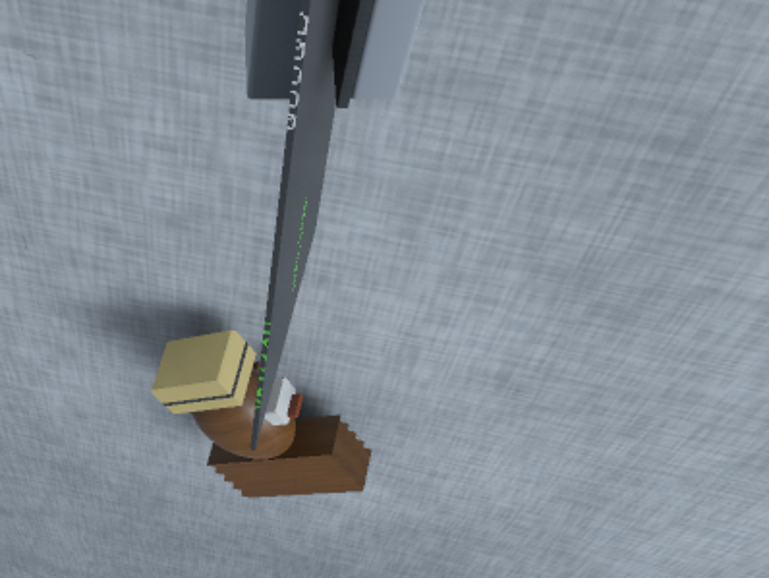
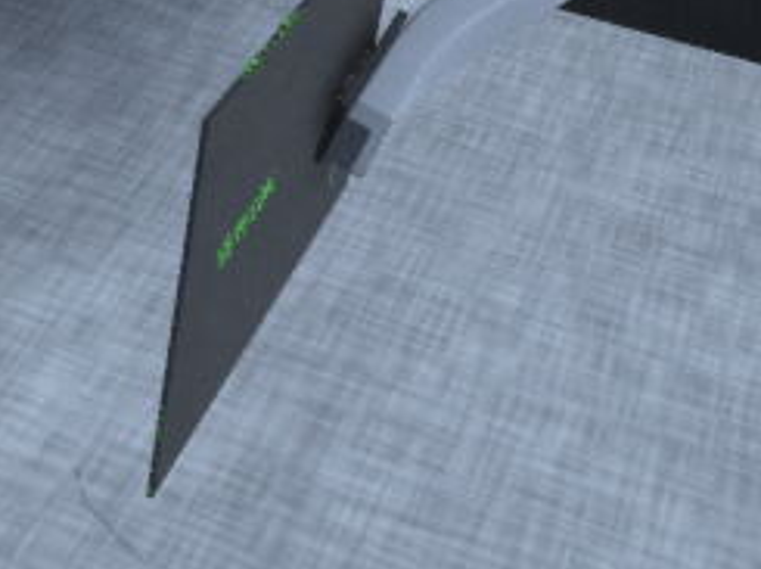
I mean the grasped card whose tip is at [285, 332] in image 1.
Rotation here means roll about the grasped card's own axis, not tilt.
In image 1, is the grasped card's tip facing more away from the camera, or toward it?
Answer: Away
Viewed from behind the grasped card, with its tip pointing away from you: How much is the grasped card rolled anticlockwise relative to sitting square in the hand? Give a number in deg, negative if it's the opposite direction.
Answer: -15
